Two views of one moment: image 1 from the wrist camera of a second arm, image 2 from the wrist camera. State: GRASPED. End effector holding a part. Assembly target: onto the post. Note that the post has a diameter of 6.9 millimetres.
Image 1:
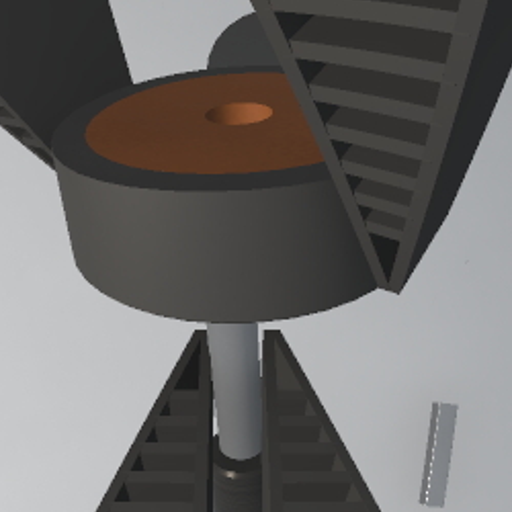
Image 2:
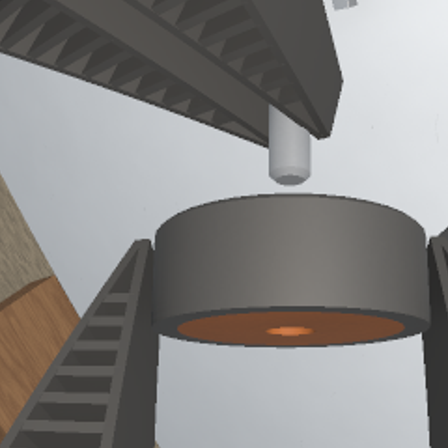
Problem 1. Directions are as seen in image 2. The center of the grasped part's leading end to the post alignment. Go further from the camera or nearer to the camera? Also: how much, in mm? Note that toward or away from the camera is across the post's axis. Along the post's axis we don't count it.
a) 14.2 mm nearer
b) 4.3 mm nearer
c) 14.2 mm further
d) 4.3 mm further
b
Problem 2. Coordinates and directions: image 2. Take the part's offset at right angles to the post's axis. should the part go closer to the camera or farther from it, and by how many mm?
closer to the camera, 4.3 mm
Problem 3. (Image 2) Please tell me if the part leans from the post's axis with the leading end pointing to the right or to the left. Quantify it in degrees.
0°
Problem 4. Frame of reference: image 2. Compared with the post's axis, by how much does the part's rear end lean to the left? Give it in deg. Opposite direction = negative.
0
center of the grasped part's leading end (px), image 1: [245, 226]
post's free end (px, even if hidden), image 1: [229, 297]
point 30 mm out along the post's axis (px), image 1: [211, 75]
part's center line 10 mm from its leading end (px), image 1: [241, 155]
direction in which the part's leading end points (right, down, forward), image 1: [0.06, 0.76, 0.65]
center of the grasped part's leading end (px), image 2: [290, 238]
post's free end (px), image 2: [290, 180]
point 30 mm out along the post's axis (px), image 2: [291, 365]
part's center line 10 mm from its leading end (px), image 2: [290, 297]
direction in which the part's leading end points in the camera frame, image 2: [0.00, -0.98, 0.19]
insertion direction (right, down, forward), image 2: [-0.01, -0.98, 0.19]
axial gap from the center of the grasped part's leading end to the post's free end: 8.6 mm
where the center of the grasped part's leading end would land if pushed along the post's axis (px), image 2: [289, 189]
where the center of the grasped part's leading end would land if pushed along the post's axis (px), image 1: [249, 283]
